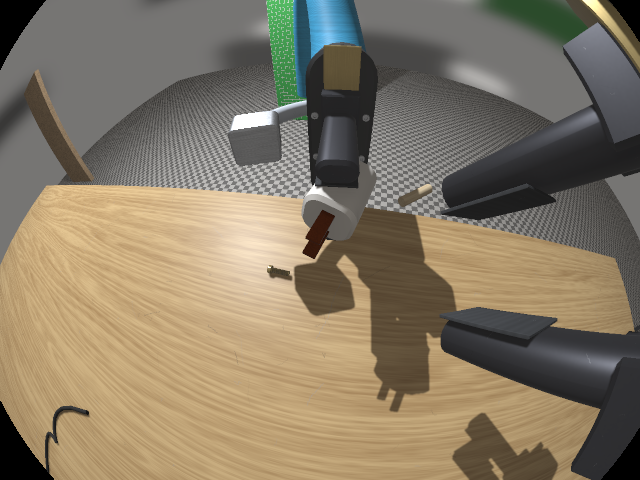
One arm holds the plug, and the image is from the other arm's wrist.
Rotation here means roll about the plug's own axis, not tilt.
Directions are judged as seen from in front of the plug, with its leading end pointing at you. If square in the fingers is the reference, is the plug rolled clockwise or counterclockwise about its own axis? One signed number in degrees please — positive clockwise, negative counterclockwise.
+12
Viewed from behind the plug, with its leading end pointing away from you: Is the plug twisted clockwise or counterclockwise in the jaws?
Counterclockwise
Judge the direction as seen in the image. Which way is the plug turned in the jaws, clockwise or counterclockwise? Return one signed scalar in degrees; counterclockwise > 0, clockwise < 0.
-12
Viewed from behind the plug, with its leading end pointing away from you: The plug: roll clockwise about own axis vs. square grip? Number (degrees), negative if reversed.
-12
